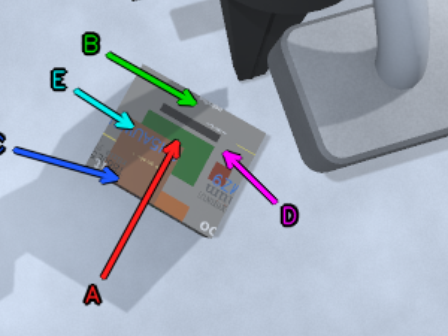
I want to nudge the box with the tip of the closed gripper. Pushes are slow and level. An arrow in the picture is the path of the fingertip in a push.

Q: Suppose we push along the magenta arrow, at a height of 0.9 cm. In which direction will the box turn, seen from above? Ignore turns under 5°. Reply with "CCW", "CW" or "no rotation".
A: CCW
